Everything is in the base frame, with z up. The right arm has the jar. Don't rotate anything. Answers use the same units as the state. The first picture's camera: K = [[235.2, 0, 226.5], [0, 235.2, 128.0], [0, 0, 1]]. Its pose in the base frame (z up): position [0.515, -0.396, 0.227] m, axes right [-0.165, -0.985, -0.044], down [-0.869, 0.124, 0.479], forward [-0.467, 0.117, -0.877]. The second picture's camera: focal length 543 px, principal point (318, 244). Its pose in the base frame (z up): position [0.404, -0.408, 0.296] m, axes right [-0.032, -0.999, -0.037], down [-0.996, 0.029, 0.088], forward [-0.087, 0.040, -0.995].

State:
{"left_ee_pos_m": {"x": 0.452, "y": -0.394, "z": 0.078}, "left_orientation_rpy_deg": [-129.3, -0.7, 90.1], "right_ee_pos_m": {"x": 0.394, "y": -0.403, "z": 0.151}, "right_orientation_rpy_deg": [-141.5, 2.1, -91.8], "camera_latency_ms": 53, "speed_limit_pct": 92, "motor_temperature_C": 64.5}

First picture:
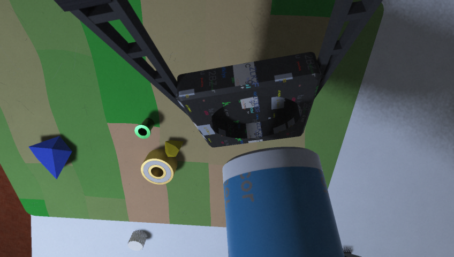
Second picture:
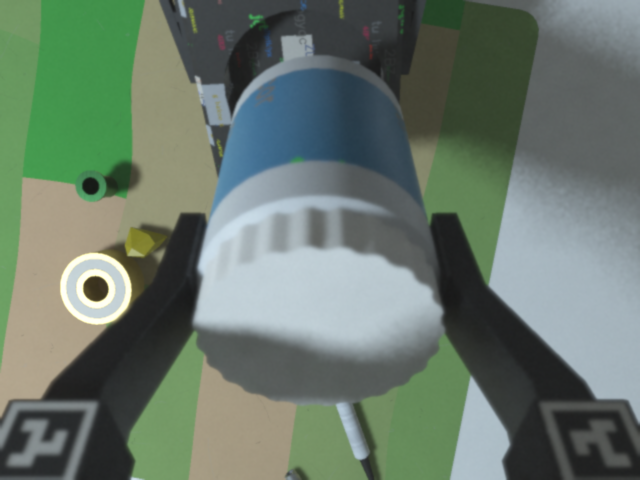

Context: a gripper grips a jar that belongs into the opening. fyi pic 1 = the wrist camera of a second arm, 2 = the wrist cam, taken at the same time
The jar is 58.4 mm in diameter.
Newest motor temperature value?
64.5 C

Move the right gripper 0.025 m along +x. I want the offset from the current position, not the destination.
{"x": 0.025, "y": 0.000, "z": 0.000}

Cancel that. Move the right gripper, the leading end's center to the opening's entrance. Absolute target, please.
{"x": 0.413, "y": -0.398, "z": 0.130}
